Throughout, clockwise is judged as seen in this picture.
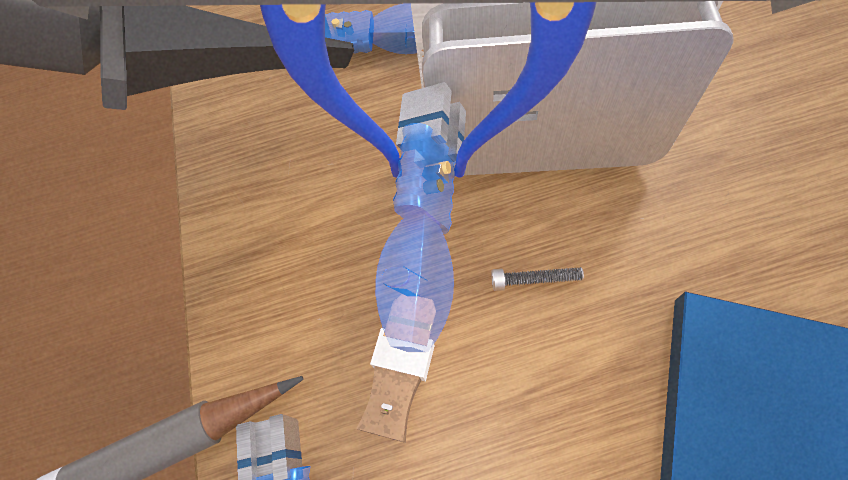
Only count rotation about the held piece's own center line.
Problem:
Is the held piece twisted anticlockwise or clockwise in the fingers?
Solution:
anticlockwise
